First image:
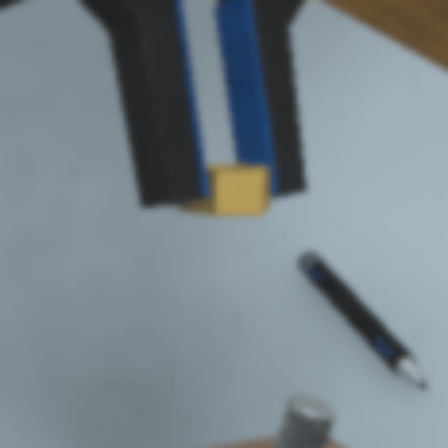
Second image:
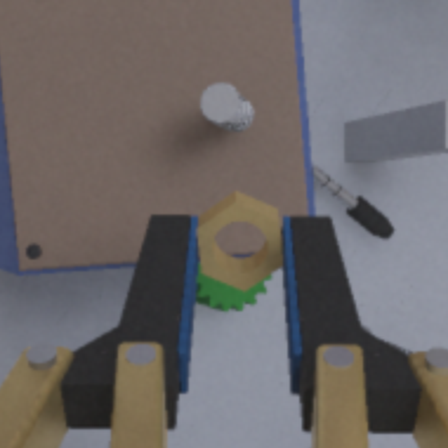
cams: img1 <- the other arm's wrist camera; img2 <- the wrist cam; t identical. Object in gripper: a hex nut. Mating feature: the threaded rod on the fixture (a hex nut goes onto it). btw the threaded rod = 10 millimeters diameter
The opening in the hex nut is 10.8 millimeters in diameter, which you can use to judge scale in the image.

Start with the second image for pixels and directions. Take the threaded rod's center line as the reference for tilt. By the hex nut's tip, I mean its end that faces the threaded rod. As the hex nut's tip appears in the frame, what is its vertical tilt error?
Tip tilted up

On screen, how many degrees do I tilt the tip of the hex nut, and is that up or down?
16°, down

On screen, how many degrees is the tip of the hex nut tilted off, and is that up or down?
16°, up

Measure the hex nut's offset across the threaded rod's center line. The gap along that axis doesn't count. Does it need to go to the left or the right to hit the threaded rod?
left

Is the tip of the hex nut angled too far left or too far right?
Too far left

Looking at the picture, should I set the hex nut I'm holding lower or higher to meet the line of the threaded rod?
higher
